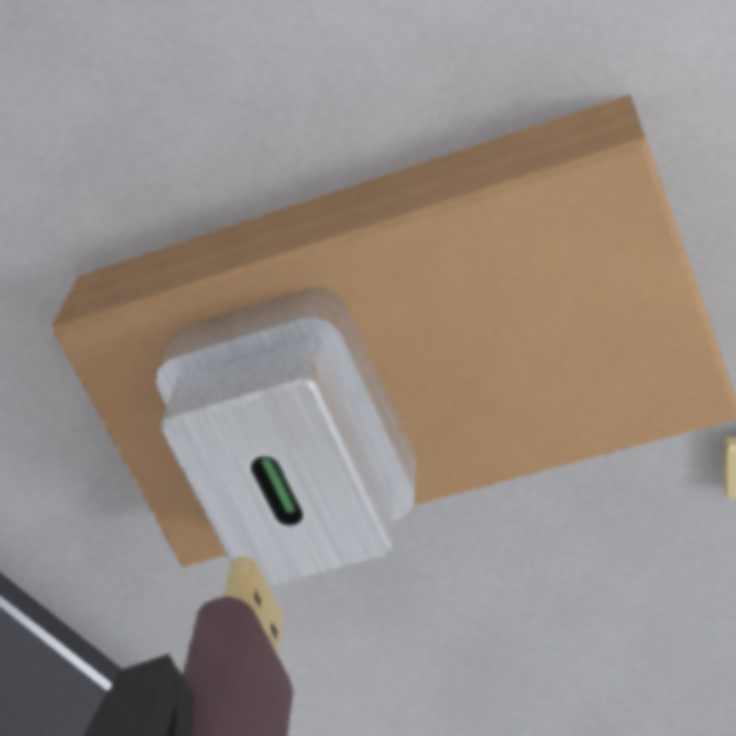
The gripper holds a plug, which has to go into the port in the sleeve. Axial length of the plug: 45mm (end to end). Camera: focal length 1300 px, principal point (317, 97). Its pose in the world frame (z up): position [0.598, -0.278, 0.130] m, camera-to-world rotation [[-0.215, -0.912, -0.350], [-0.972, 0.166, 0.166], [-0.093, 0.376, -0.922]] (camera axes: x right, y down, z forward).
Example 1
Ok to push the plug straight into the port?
Yes. It's lined up and straight, so push it straight in.

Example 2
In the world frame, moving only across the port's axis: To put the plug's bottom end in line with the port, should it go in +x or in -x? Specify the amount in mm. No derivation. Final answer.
0 mm

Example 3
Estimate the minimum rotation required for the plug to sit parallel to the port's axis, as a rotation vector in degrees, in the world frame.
[0, 0, 0]

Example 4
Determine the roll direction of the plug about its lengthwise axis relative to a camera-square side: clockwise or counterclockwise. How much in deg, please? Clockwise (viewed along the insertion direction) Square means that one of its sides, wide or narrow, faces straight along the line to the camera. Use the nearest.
counterclockwise, 31.5°

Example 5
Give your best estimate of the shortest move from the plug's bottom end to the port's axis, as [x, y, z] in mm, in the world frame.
[-0.1, -0.1, 0.0]
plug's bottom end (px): (257, 590)
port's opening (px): (277, 491)
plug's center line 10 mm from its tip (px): (241, 678)
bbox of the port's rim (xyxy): [250, 455, 303, 526]
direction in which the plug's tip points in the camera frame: [0.09, -0.38, 0.92]
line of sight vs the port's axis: 39.6°
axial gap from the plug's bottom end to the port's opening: 14 mm
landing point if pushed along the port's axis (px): (276, 490)
